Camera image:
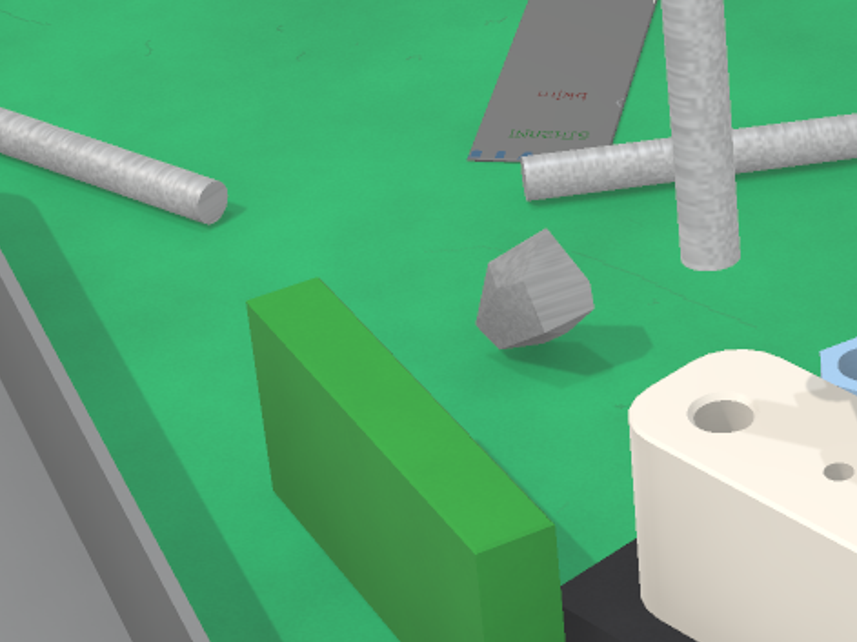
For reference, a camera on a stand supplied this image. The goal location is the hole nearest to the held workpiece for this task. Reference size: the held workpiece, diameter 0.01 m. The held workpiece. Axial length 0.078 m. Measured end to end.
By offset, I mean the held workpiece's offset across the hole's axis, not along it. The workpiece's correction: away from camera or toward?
Toward the camera.
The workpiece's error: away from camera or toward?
Away from the camera.
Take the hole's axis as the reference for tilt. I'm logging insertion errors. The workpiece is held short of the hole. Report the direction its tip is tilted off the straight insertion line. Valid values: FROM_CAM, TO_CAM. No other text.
TO_CAM
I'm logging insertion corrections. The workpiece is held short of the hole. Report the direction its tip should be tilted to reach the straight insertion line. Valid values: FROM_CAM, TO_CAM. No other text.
FROM_CAM
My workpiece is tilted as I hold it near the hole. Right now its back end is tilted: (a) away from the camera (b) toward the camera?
a
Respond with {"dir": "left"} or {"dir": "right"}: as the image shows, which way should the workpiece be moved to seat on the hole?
{"dir": "right"}
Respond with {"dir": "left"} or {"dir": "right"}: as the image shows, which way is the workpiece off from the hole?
{"dir": "left"}
